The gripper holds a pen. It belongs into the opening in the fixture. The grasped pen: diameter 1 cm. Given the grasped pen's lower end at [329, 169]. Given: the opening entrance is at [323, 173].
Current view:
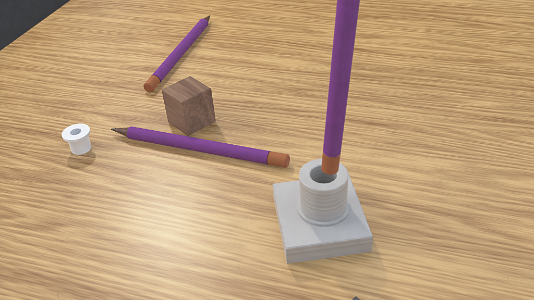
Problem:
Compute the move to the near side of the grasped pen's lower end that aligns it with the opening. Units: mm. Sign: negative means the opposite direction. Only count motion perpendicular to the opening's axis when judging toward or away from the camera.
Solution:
-7
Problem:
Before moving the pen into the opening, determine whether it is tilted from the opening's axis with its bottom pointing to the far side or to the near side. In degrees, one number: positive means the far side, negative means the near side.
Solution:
5
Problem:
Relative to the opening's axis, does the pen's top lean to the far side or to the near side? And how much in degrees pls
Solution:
near side, 5°
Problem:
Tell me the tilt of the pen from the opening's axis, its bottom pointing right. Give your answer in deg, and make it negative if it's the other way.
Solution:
-4
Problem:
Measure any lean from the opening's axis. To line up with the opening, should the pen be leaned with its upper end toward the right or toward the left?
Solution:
Its upper end should be leaned toward the left.
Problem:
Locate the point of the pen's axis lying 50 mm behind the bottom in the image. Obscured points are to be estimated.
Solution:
[337, 101]
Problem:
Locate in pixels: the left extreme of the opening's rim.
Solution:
[309, 173]
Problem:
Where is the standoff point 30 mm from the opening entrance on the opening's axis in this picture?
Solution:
[323, 133]
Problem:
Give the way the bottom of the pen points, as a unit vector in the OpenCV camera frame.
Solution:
[0.00, 0.72, 0.69]
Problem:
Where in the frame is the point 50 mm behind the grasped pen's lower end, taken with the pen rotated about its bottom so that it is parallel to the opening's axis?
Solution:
[330, 96]
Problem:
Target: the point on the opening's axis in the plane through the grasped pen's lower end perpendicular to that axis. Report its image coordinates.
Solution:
[323, 161]
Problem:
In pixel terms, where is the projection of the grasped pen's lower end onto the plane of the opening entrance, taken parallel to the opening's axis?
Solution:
[329, 181]
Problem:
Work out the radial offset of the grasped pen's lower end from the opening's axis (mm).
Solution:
8 mm
